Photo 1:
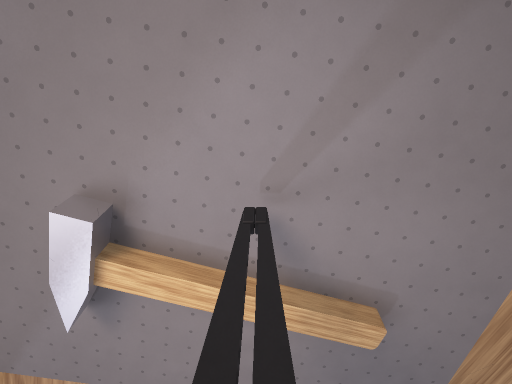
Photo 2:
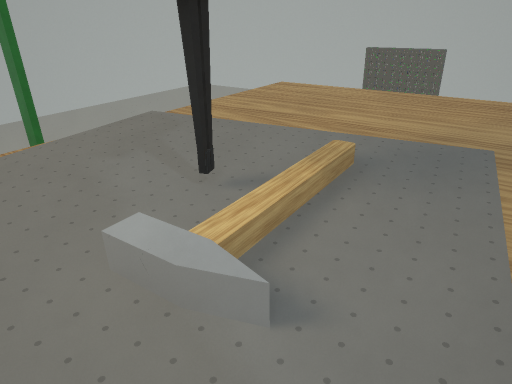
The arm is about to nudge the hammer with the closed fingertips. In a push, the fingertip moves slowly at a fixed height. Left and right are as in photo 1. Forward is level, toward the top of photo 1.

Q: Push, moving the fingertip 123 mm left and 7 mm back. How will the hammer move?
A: It slides, and turns counterclockwise by about 40° (seen from above).
